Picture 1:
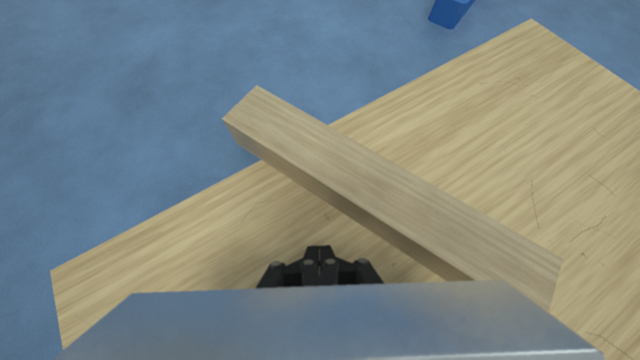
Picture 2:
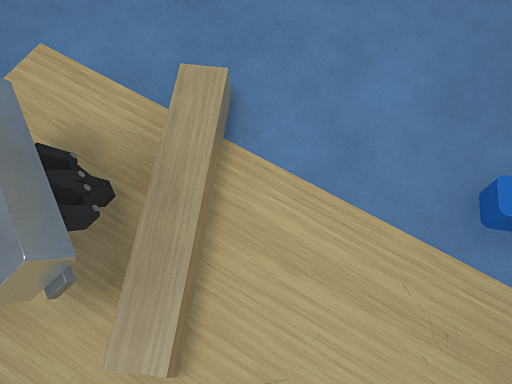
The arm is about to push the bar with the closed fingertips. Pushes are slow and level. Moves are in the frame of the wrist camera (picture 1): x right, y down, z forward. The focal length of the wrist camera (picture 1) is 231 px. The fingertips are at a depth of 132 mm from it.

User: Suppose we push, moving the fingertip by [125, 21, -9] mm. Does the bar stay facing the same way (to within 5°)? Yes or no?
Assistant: No

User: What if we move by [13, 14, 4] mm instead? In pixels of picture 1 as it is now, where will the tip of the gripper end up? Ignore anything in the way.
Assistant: [341, 277]

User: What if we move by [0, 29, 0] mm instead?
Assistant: [319, 305]

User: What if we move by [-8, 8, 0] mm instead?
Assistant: [305, 269]
